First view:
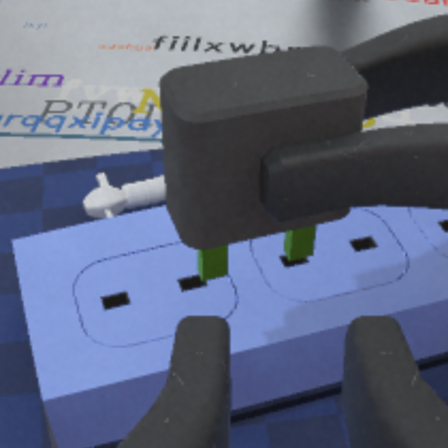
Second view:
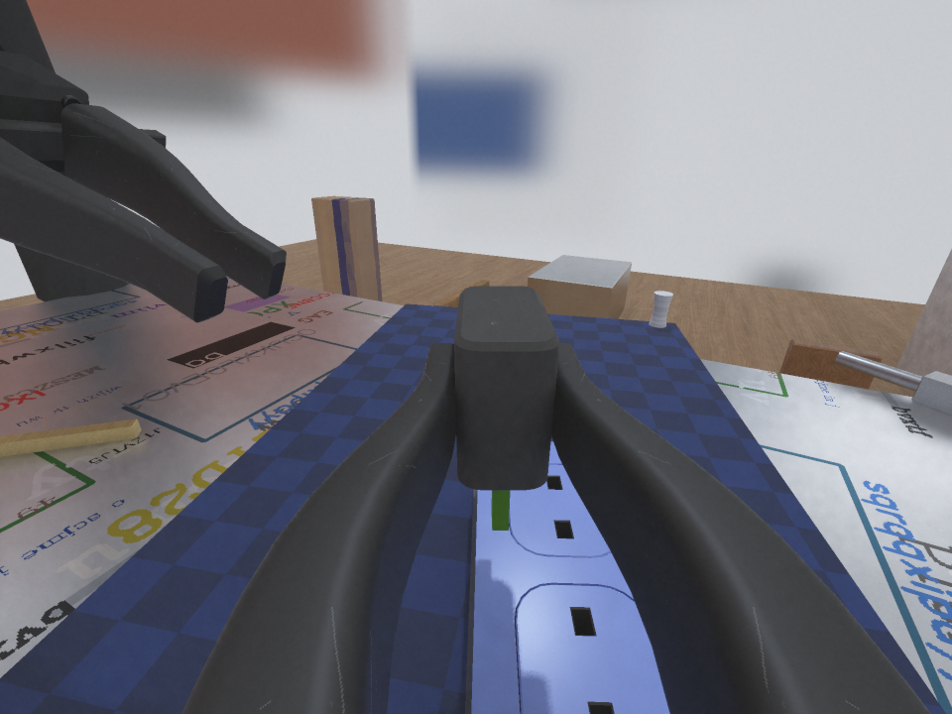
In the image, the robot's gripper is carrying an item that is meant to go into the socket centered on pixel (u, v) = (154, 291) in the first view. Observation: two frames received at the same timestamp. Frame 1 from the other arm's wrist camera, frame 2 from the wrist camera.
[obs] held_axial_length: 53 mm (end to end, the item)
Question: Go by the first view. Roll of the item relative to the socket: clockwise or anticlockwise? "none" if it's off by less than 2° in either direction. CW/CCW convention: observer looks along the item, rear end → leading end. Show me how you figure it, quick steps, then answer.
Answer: Across its leading end, its midline runs from (200, 277) to (310, 251)
Matched to the socket, that would run from (199, 276) to (310, 252)
So it's rolled about 1° anticlockwise
So: none
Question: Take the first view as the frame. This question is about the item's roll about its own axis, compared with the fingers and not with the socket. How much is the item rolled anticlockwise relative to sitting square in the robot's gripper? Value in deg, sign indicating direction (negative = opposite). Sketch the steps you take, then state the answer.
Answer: Across its leading end, its midline runs from (200, 277) to (310, 251)
Square in the fingers, that would run from (200, 277) to (310, 251)
So it's rolled about 0°
So: 0
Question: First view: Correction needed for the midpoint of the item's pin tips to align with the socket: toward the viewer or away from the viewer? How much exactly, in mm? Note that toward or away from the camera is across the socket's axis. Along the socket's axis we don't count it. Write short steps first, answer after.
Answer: The first view: leading end at (256, 264), socket at (154, 291)
The second view: leading end at (497, 491), socket at (558, 504)
Let g be the gap along the axis, d the offset away from the first view's camera, and s the offset to the right in the first view
s ≈ 26.5 mm
In the first view it looks 3.9 mm out along the axis: 0.7 g + 0.71 d - 0.06 s = 3.9
In the second view it looks -16.6 mm across the axis (right is positive): 1.0 d - 0.02 s = -16.6
Solving: g = 24.1 mm, d = -16.1 mm
So: 16.1 mm away
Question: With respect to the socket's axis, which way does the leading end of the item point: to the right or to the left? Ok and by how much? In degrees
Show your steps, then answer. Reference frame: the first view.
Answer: Leading end at (256, 264)
50 mm back along its center line: (263, 87)
If it were straight, that would be at (260, 85)
The difference has a component of 3.4 px to the right
At about 5.0 px/mm, that's 3.4 / 5.0 = 0.7 mm
Its rear end leans asin(0.7 / 50) = 1° that way, so its leading end points to the left
So: 1° left
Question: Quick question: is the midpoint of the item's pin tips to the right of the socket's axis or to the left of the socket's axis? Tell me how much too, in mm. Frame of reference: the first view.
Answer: 26.5 mm right
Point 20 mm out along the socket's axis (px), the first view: (148, 237)
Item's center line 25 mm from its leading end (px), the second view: (499, 414)
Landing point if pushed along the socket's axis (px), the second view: (494, 554)
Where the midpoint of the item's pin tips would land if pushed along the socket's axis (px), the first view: (254, 330)
